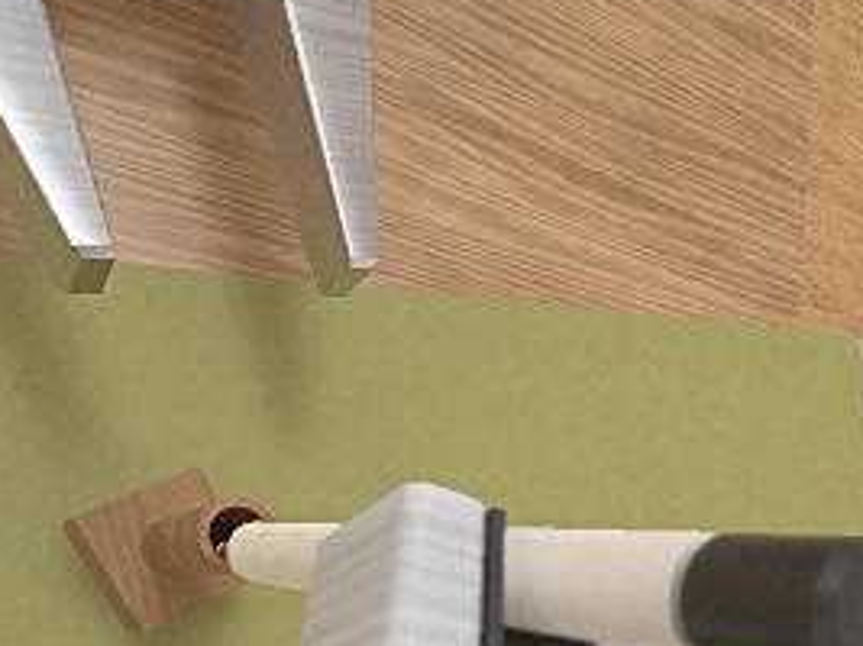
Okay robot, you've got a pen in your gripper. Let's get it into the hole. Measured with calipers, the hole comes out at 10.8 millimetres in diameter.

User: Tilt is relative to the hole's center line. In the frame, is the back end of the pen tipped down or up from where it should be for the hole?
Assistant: down
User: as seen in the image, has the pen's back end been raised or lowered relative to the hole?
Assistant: it's been lowered.
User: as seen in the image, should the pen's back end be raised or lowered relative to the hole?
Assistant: it should be raised.
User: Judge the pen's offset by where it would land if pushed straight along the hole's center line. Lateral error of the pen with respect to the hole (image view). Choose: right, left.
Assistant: Left
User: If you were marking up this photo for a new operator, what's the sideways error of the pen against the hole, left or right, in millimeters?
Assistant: Left, 4.3 mm
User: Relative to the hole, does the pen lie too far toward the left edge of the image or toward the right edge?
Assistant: It lies too far toward the left edge.
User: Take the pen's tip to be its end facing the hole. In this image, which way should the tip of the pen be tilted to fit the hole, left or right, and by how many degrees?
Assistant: Right, 3.2 degrees
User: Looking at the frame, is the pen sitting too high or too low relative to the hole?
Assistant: Too low
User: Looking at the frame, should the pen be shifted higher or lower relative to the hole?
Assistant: Higher
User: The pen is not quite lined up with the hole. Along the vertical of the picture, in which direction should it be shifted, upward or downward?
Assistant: Upward
